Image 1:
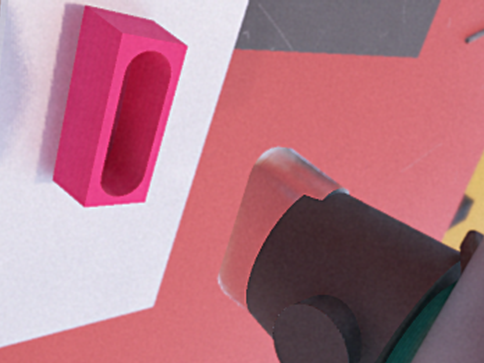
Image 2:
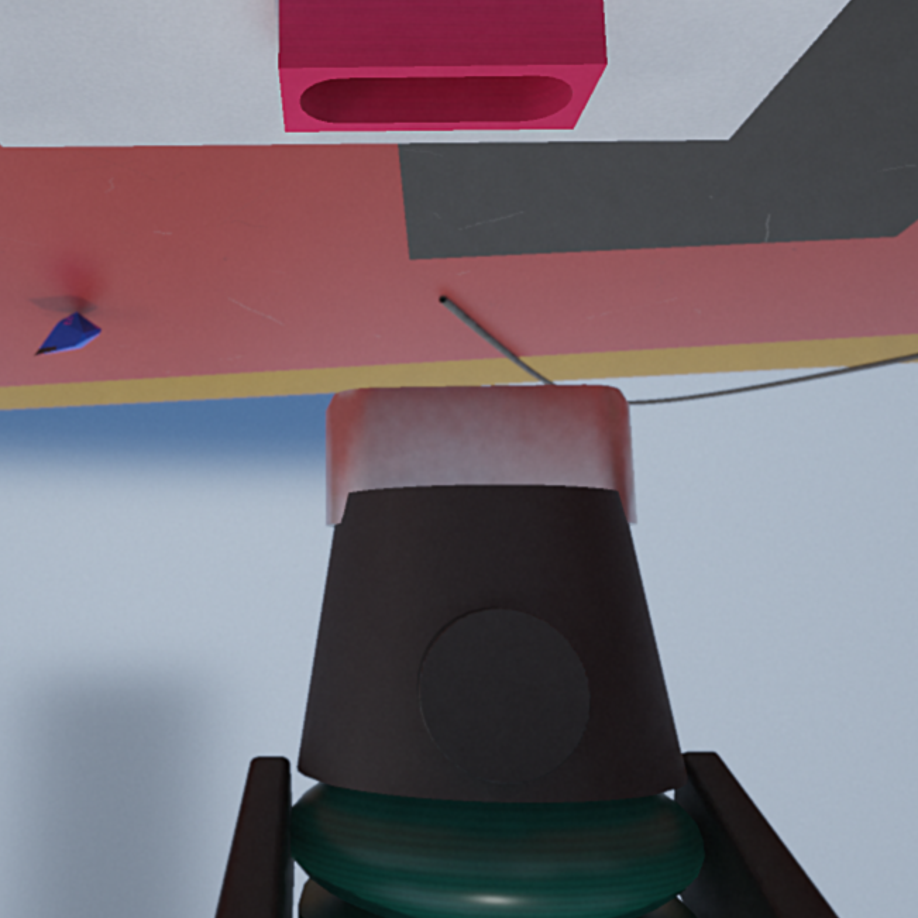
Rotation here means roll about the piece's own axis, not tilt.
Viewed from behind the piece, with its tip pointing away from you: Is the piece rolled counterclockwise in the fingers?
yes
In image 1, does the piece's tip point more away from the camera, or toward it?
away
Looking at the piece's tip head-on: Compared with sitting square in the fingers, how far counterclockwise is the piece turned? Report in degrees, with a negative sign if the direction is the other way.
-3.4
